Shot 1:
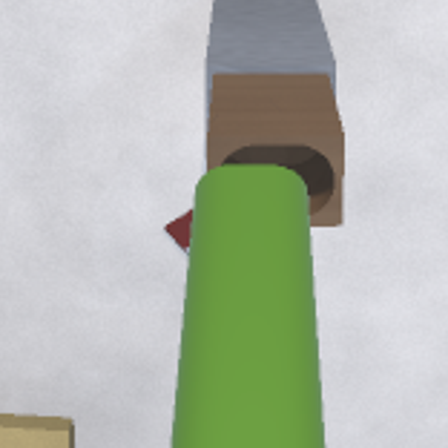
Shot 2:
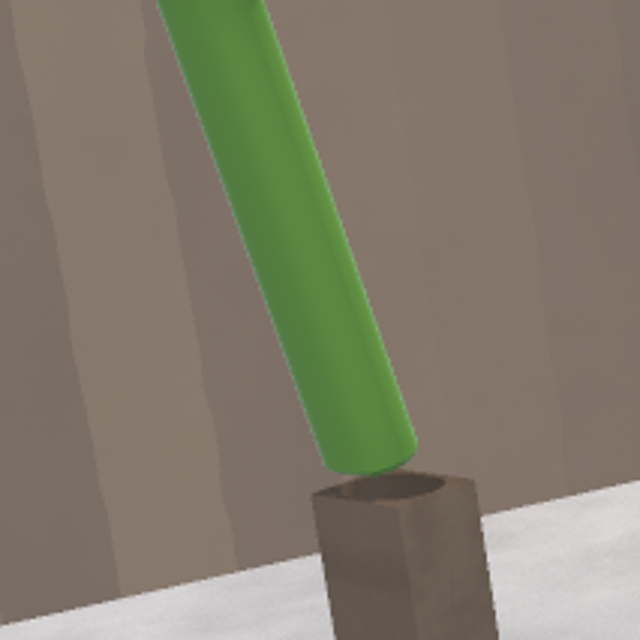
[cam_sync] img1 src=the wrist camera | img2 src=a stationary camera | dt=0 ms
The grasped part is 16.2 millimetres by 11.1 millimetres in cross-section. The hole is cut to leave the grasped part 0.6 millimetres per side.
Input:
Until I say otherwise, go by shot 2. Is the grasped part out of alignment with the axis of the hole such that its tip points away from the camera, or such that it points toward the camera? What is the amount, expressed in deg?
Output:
away, 7 degrees

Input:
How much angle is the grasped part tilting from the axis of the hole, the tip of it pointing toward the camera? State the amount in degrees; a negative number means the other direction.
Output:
-7

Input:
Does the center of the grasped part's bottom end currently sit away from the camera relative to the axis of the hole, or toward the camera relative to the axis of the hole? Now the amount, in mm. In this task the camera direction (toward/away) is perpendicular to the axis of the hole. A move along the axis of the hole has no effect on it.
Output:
away, 2.9 mm

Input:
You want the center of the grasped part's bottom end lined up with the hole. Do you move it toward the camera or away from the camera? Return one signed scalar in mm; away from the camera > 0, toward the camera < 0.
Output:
-2.9

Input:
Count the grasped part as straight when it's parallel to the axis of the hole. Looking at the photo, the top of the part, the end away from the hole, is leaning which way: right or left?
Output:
left

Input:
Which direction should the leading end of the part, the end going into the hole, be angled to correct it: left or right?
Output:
left
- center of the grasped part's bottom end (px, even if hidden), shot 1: (251, 191)
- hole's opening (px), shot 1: (275, 182)
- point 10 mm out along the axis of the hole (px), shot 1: (277, 210)
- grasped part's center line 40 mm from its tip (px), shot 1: (248, 389)
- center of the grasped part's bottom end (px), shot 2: (373, 461)
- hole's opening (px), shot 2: (392, 486)
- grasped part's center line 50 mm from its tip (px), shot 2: (261, 146)
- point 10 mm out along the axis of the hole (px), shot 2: (381, 420)
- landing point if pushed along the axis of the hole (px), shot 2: (376, 484)
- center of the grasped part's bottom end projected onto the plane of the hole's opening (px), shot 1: (251, 182)

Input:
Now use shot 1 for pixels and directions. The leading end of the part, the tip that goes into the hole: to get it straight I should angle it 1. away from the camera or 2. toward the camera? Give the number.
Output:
1

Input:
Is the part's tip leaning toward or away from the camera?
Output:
It's leaning toward the camera.
